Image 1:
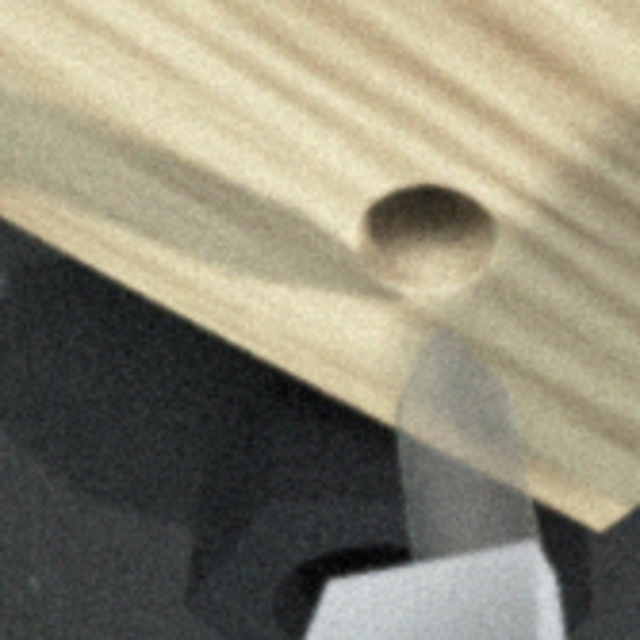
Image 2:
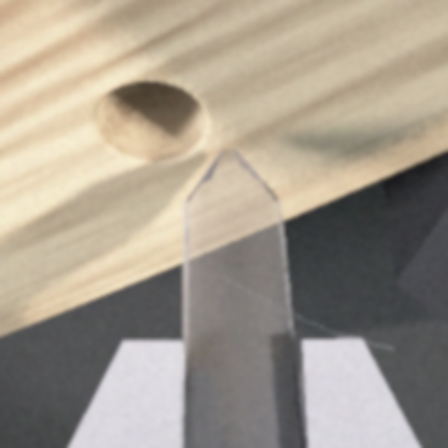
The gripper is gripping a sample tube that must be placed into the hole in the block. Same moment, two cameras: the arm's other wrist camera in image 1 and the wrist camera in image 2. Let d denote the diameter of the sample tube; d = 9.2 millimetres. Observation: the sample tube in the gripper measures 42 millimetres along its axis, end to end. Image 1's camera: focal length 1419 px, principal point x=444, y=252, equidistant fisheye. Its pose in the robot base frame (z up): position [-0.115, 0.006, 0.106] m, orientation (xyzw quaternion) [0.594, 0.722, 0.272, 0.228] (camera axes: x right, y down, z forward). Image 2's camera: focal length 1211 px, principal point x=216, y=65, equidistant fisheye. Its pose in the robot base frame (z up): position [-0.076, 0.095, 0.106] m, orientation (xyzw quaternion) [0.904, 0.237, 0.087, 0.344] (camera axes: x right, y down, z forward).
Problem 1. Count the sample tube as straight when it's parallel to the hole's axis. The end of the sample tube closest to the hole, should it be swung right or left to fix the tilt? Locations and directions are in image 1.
It should be swung right.

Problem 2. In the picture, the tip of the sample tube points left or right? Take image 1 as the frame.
left

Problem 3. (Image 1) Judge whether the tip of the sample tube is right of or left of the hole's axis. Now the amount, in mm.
1.4 mm right

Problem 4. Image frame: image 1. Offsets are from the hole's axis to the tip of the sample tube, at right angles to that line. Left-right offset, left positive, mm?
-1.4 mm

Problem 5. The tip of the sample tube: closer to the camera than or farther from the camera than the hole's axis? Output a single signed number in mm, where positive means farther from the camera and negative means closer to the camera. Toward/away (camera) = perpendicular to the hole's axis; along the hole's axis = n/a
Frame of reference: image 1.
+7.8

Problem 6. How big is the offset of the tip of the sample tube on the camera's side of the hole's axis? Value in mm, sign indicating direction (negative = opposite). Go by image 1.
-7.8
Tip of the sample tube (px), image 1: x=441, y=338
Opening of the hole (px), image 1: x=426, y=241
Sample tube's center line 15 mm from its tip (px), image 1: x=464, y=477
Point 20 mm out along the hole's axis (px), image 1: x=421, y=428
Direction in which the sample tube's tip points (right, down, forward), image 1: [-0.11, -0.65, 0.75]
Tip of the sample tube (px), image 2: x=229, y=157
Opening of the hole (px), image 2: x=150, y=124
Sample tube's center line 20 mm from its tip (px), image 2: x=236, y=304
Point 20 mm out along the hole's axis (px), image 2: x=140, y=283
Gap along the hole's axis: 3.2 mm
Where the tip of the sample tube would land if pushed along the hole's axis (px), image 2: x=229, y=133
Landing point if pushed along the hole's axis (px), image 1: x=441, y=311
